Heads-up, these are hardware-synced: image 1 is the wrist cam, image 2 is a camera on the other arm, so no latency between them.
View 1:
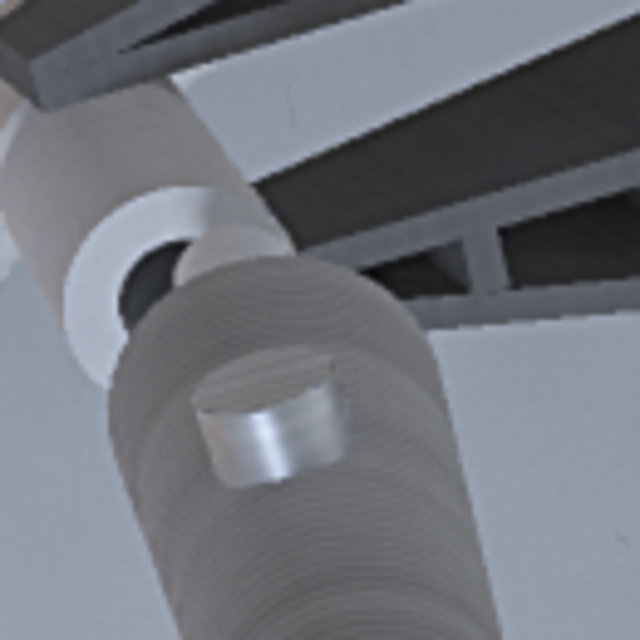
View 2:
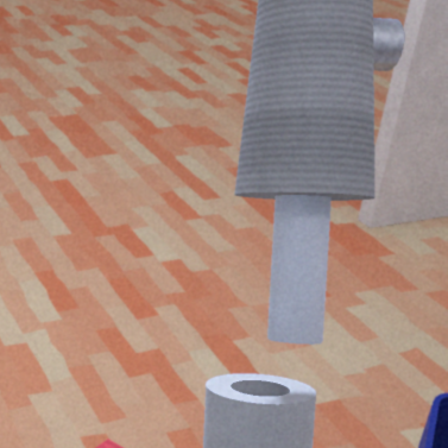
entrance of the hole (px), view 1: (182, 299)
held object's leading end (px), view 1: (235, 279)
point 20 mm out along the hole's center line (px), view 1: (307, 496)
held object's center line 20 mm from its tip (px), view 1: (295, 480)
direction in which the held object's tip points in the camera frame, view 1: [0.11, -0.33, 0.94]
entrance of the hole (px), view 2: (260, 388)
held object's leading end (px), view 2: (294, 341)
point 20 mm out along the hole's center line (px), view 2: (271, 180)
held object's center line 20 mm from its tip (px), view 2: (307, 127)
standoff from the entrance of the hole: 5.0 mm
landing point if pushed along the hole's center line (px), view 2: (291, 392)
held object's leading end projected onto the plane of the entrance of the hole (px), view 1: (205, 236)

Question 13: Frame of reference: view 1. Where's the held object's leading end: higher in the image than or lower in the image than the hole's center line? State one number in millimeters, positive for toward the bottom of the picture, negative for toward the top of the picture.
-2.9

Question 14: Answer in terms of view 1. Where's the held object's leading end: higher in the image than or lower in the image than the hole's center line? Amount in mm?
2.9 mm higher

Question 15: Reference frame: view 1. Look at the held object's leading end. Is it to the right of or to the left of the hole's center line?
right

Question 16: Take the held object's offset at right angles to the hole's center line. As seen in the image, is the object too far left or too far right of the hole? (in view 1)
Too far right

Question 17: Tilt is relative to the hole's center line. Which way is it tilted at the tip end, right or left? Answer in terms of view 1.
right

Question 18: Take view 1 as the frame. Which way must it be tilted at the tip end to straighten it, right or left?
left
